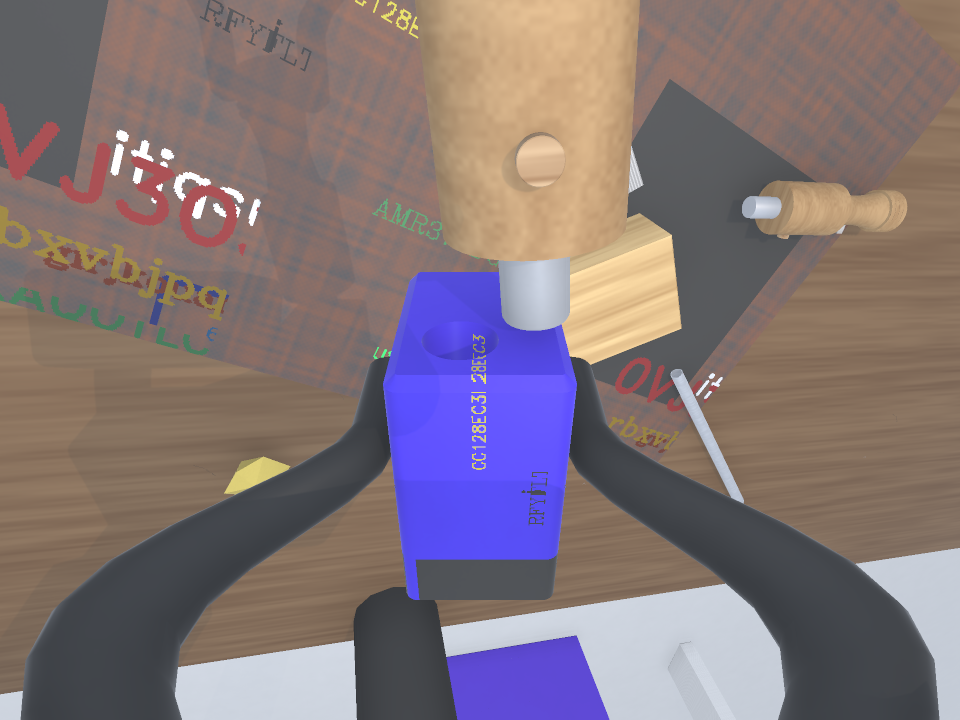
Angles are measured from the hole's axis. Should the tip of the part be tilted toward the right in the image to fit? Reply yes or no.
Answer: no
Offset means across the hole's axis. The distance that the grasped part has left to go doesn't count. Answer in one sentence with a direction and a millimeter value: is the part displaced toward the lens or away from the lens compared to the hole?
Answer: It is displaced 3 mm away from the lens.
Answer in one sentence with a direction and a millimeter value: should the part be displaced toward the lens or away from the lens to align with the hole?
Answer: It should be displaced 3 mm toward the lens.
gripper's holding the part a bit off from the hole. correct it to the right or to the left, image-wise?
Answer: to the left
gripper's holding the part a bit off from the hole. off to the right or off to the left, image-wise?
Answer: to the right
